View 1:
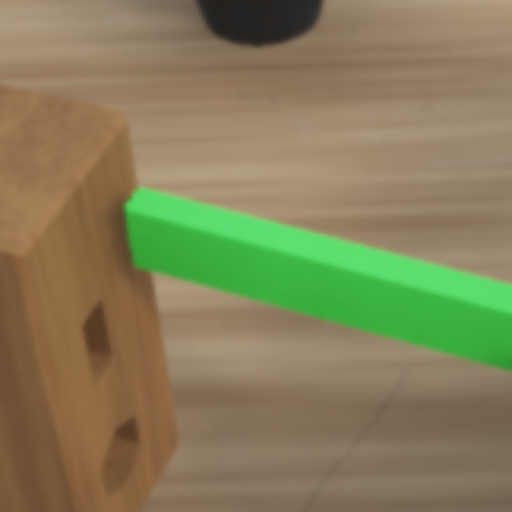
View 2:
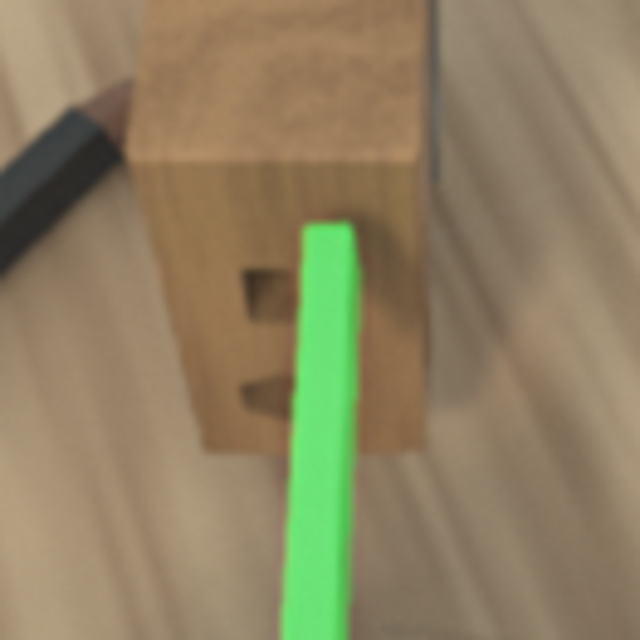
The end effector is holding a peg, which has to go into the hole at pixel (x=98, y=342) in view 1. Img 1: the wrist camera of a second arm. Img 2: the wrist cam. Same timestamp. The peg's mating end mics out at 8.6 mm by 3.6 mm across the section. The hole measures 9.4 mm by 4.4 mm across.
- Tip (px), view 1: [132, 226]
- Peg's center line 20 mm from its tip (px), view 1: [311, 274]
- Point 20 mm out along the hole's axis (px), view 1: [270, 389]
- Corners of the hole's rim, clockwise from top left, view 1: [101, 297], [113, 358], [94, 387], [81, 325]
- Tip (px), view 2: [333, 247]
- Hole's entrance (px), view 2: [269, 296]
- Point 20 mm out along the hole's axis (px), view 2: [253, 511]
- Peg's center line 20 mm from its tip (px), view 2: [323, 480]
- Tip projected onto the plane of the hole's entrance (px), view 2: [335, 220]
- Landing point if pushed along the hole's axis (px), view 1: [110, 220]

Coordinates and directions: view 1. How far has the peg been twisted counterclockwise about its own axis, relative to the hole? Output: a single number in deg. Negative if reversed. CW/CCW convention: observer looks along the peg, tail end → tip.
2

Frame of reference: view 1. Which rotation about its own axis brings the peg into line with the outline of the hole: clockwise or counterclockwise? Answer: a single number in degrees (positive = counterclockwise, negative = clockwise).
-2

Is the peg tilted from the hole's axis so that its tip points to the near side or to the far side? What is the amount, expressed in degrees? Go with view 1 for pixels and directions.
1° to the near side

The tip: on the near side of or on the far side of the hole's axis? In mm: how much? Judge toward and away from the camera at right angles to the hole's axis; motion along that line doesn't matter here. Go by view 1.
4.9 mm to the near side

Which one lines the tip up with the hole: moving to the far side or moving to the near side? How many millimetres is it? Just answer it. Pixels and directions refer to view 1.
4.9 mm to the far side
